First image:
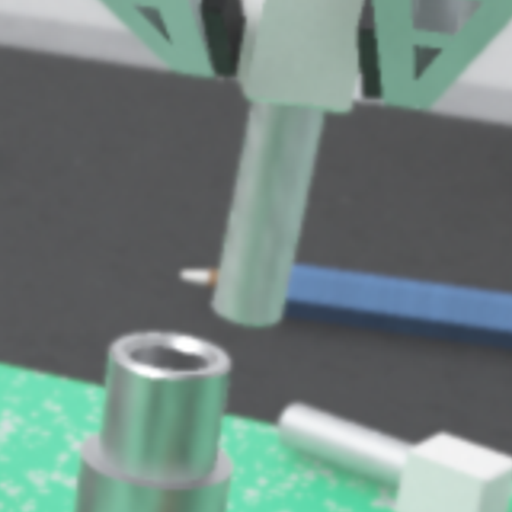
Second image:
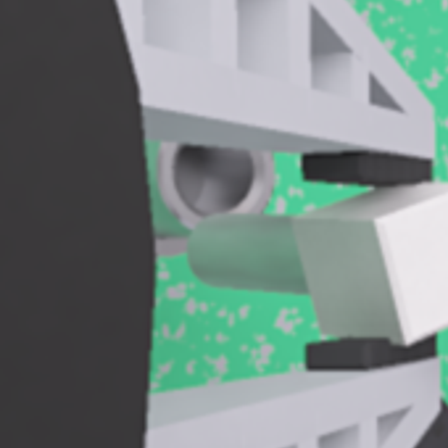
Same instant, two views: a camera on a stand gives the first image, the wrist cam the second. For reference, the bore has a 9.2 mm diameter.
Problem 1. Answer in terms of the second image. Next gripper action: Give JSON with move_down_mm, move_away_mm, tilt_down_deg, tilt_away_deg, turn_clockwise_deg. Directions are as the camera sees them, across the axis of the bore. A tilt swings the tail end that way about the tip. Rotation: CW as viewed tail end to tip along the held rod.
{"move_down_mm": -8.3, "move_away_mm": 5.0, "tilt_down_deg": -3, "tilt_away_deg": 0, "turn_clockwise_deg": 0}
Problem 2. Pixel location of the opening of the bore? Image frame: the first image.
(170, 353)
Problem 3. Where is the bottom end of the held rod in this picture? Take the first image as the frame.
(246, 314)
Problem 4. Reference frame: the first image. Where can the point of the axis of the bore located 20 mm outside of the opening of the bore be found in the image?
(193, 184)
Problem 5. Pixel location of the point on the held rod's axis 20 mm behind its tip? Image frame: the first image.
(282, 136)
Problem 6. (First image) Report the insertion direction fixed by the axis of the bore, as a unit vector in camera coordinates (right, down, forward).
[-0.08, 0.90, 0.42]
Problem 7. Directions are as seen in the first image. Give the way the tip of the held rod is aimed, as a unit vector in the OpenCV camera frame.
[-0.12, 0.89, 0.44]
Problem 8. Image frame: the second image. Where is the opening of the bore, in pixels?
(219, 170)
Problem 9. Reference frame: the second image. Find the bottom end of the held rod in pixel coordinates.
(219, 250)
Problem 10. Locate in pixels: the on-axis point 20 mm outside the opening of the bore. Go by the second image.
(320, 159)
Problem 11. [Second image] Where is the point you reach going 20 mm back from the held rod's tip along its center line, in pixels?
(325, 256)
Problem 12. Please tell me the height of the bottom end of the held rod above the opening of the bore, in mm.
7.8
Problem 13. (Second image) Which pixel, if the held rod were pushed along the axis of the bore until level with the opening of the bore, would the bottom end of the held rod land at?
(182, 252)
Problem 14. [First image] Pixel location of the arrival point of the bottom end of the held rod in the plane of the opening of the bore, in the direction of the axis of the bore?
(236, 380)
